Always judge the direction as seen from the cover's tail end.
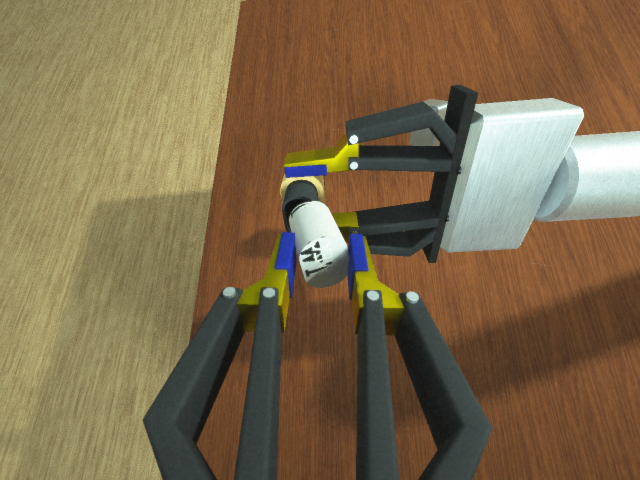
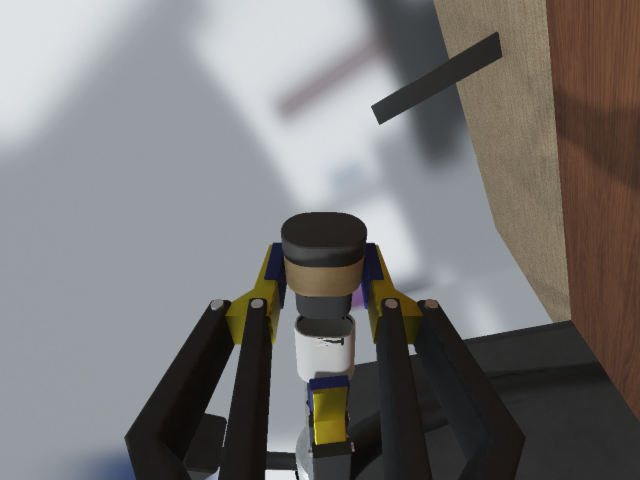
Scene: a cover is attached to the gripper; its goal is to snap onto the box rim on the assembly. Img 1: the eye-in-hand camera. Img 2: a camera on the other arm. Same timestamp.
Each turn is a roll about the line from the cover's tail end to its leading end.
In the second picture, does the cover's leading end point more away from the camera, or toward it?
Toward
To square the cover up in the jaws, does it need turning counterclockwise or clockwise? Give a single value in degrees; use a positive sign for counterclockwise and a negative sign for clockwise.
-10.4
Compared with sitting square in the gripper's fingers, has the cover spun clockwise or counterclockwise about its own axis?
Counterclockwise
